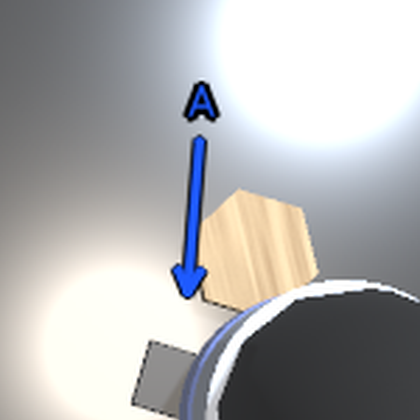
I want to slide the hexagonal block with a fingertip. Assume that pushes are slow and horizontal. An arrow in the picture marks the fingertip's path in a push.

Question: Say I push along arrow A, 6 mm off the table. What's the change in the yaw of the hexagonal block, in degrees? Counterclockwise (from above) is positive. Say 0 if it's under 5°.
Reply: 38

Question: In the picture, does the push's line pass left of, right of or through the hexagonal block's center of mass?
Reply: Left of it

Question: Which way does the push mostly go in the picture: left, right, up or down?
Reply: down

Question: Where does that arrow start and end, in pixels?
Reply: From (199, 140) to (187, 292)
